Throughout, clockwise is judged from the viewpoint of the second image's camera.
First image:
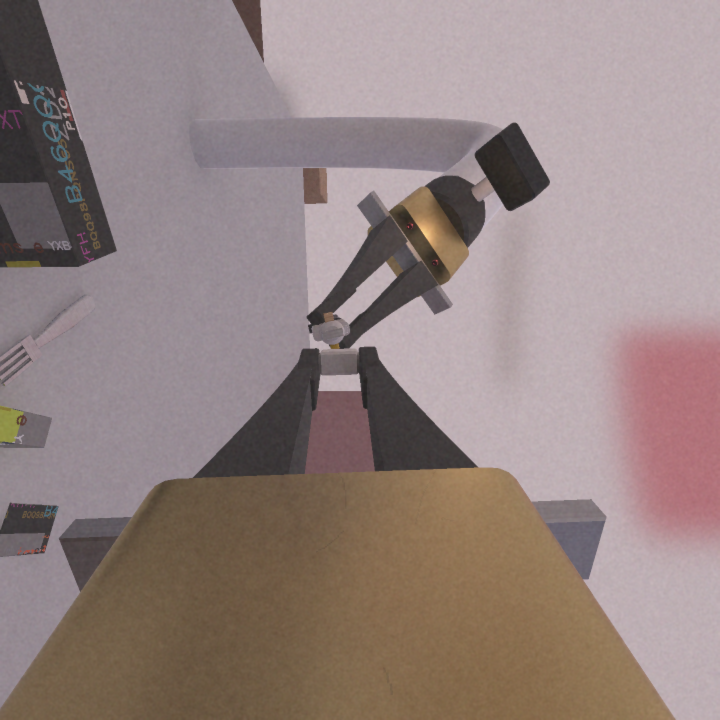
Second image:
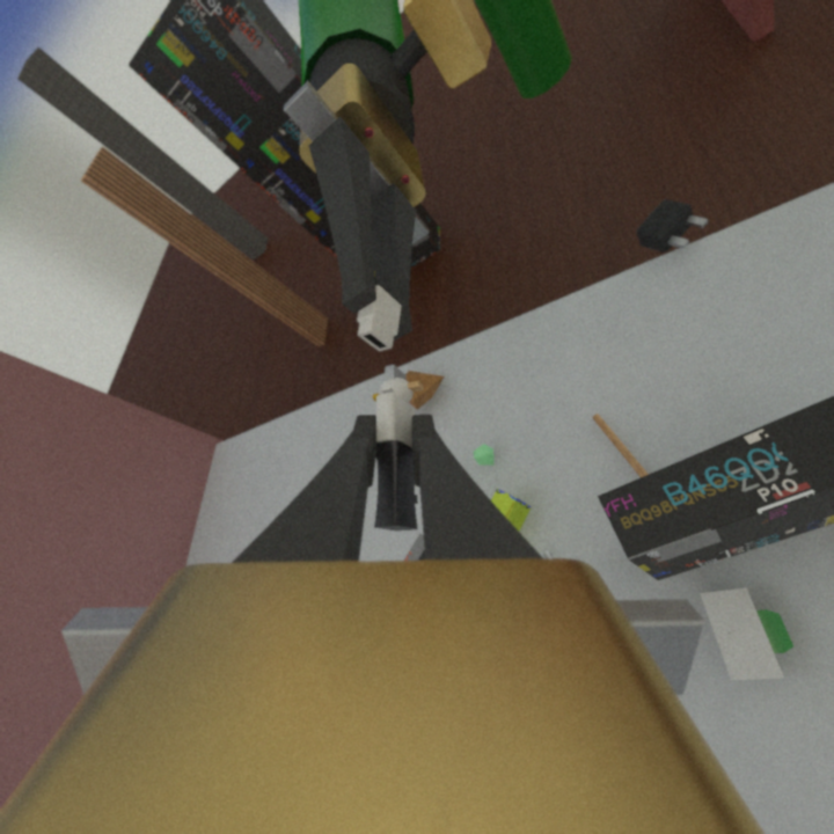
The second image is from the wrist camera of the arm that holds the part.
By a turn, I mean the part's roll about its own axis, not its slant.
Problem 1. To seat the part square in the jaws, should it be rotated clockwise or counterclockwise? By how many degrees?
Clockwise, 27 deg
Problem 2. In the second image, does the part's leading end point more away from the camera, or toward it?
Away
